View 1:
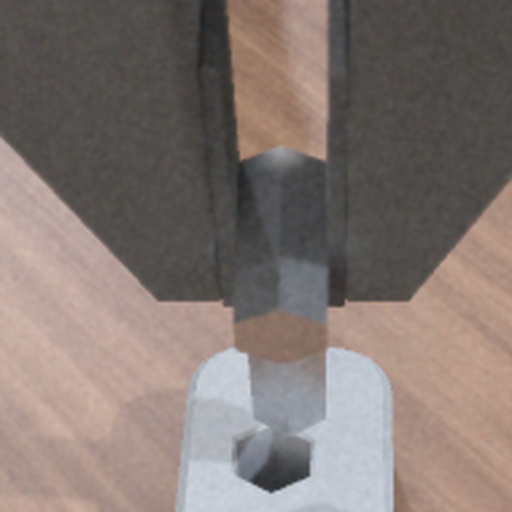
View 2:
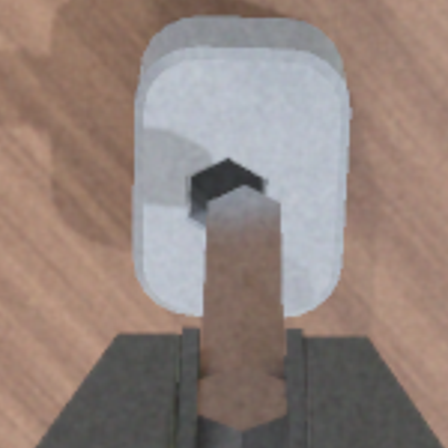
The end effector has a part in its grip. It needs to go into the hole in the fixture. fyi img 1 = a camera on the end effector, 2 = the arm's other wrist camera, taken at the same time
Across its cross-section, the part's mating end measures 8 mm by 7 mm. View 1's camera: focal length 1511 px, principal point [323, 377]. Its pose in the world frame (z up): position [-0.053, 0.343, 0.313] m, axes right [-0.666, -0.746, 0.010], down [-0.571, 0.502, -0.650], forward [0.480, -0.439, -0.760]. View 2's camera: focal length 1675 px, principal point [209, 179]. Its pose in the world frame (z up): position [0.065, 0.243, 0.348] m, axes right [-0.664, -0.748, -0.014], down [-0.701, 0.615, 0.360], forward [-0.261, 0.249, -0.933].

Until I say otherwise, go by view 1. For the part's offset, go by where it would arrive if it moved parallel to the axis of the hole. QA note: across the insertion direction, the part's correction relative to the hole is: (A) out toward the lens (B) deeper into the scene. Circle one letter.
A

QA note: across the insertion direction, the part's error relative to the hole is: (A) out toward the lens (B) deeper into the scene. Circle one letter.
B

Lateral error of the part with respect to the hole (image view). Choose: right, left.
Right

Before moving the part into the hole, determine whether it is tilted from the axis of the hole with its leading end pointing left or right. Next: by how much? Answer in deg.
0.9 degrees right

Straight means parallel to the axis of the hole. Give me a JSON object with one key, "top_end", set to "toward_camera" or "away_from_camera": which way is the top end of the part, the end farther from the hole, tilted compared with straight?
{"top_end": "toward_camera"}

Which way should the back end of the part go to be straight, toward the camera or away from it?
Away from the camera, by 11.8°.
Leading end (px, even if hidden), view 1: [290, 402]
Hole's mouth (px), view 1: [273, 456]
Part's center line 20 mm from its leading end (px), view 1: [285, 292]
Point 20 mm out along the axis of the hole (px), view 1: [269, 320]
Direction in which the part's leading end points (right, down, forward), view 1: [0.00, 0.48, 0.88]
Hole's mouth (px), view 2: [226, 199]
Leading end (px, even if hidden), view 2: [243, 217]
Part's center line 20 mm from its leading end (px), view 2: [242, 348]
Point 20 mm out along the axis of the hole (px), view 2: [225, 283]
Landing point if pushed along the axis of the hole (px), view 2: [243, 190]
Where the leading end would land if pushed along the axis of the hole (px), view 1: [290, 448]
